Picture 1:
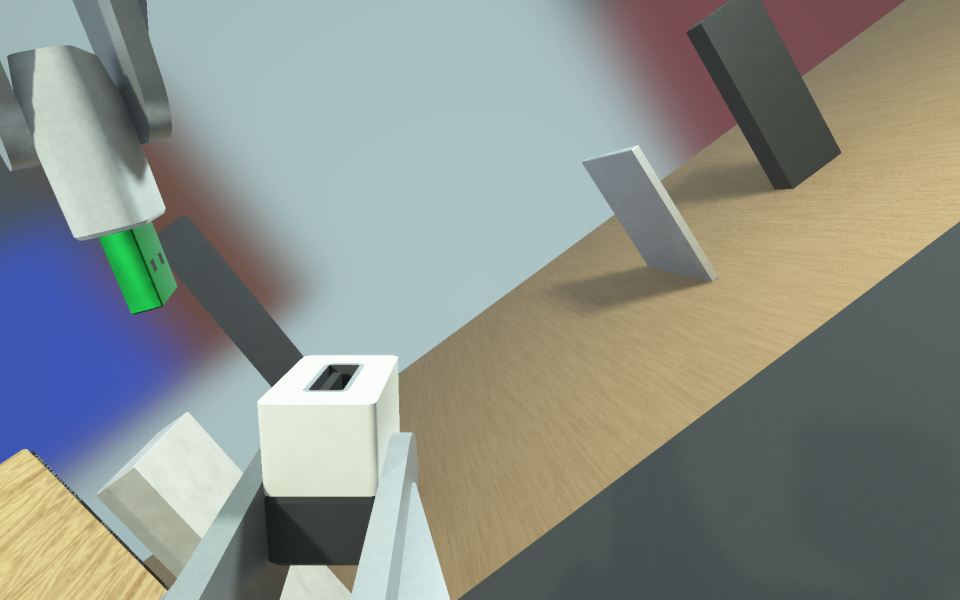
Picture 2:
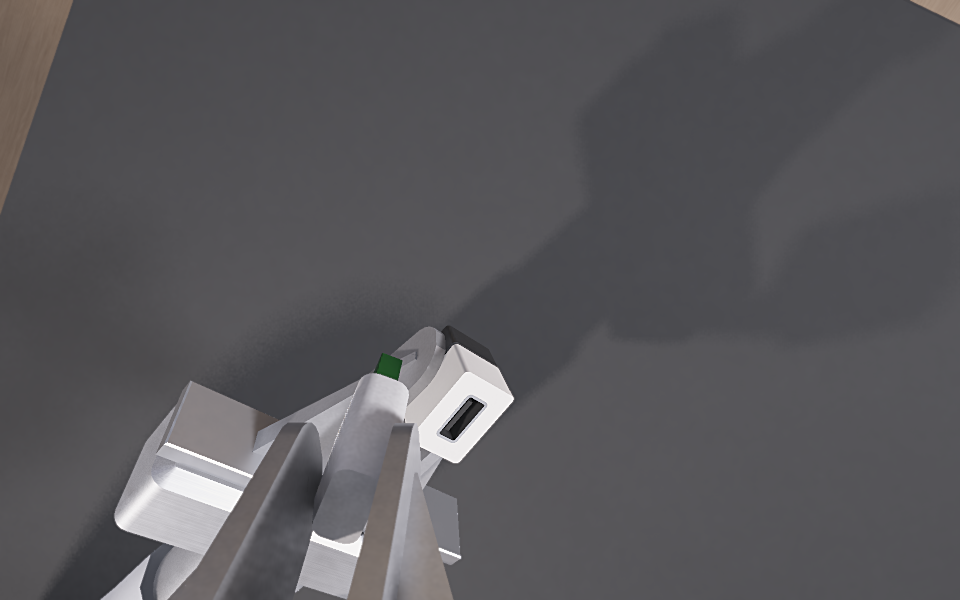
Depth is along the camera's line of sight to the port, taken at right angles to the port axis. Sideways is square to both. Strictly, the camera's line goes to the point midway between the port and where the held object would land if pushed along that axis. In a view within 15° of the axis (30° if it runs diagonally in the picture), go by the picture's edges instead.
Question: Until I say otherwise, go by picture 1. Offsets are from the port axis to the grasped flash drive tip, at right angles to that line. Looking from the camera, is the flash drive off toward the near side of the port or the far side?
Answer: Far side
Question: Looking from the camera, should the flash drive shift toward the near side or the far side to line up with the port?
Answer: Near side
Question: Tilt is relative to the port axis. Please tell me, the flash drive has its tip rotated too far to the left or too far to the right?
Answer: Too far to the right.
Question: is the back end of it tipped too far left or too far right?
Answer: left
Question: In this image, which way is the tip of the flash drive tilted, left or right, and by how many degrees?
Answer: Right, 14 degrees
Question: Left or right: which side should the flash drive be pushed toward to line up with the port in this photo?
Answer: right
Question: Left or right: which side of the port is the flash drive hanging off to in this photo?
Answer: left
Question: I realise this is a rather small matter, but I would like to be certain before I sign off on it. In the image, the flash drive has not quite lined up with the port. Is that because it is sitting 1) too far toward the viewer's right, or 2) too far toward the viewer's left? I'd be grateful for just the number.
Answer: 2
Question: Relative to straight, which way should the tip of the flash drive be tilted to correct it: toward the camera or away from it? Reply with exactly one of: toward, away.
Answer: toward
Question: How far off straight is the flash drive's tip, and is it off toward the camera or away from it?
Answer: 3°, away from the camera
